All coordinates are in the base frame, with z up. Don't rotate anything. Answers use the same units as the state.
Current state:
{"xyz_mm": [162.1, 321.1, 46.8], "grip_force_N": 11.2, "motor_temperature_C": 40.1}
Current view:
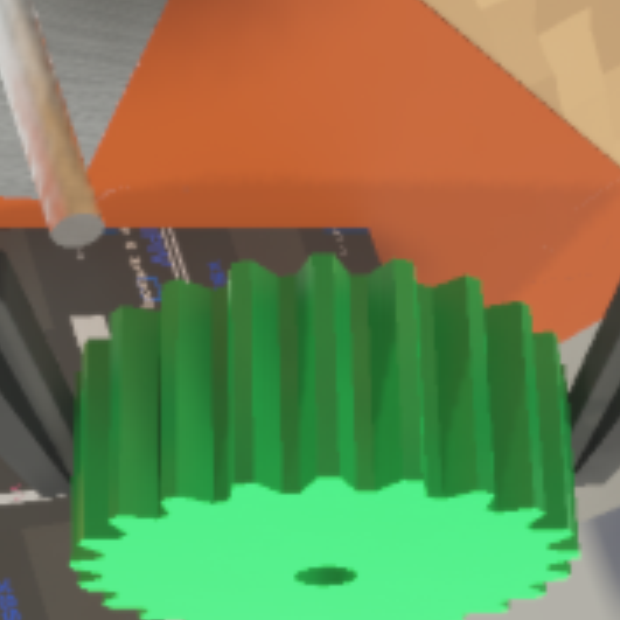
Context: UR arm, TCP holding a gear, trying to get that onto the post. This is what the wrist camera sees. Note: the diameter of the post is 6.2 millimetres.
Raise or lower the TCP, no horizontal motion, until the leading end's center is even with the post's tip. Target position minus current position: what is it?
[0.0, 0.0, -29.6]

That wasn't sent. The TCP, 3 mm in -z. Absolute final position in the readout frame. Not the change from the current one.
[162.1, 321.1, 43.8]
